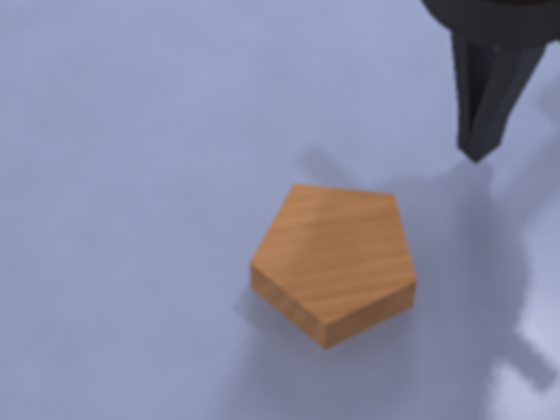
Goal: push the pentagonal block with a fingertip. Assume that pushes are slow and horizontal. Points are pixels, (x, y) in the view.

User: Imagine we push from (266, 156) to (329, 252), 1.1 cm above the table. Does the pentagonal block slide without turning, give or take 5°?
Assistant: Yes
